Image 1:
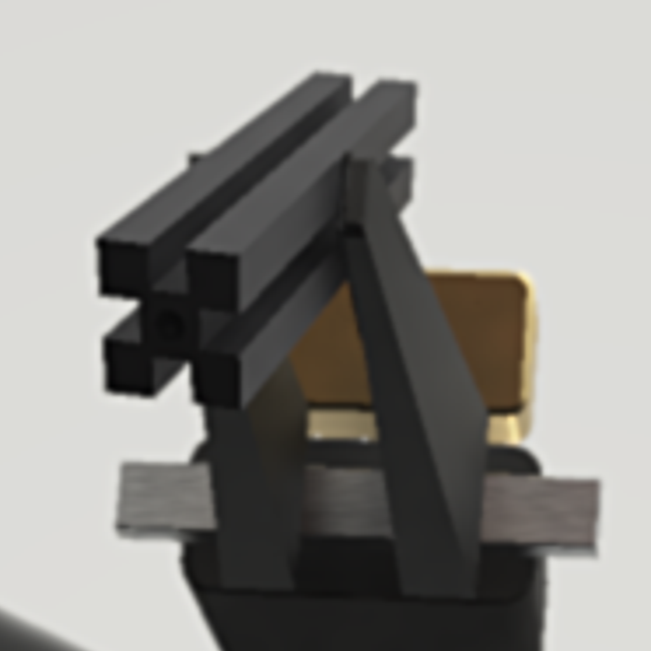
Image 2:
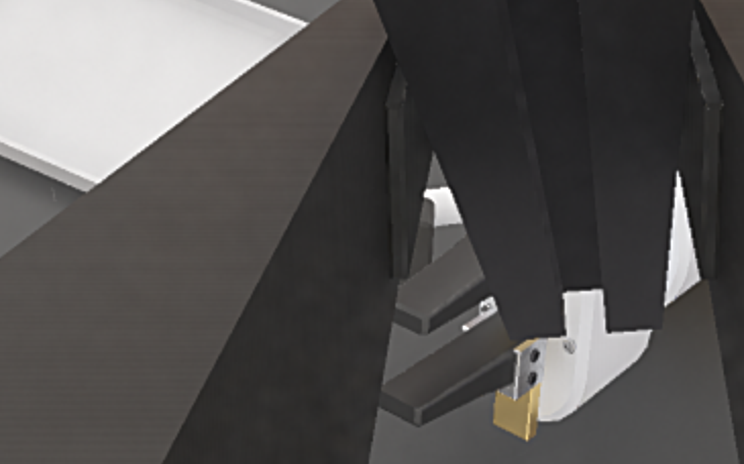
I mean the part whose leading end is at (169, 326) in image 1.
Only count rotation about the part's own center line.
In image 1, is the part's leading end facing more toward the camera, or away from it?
toward

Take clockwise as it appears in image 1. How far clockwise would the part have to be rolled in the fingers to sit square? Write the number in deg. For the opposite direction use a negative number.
-4

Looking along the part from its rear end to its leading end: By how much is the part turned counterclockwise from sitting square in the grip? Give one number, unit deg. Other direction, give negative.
4

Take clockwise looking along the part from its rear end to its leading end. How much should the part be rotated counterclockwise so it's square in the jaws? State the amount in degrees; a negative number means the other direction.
-4
